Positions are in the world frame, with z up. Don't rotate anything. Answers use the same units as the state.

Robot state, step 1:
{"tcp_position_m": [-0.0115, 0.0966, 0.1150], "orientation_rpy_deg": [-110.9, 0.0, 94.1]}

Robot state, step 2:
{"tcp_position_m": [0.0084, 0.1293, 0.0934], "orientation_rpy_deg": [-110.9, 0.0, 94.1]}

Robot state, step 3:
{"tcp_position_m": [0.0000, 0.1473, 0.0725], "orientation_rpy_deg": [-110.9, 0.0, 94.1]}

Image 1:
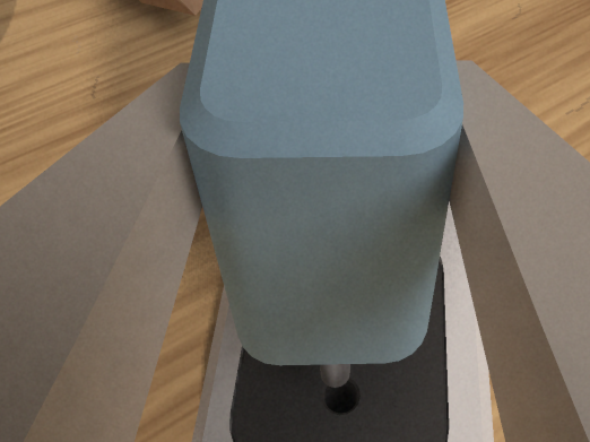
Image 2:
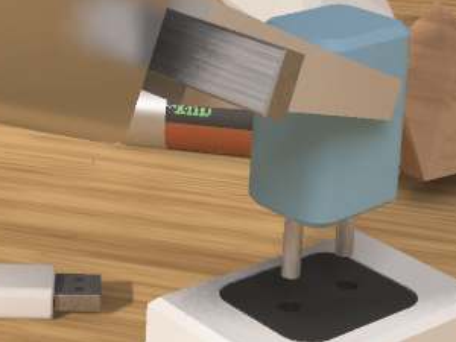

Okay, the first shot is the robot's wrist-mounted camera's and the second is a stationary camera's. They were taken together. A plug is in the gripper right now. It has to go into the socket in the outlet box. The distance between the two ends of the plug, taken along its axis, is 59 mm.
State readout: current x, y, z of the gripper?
[0.0000, 0.1473, 0.0725]
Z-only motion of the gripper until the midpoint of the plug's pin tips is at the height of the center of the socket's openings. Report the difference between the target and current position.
[0.0000, 0.0000, -0.0065]
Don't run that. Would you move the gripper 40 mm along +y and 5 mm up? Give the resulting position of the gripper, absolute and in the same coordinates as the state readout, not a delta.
[0.0000, 0.1873, 0.0775]
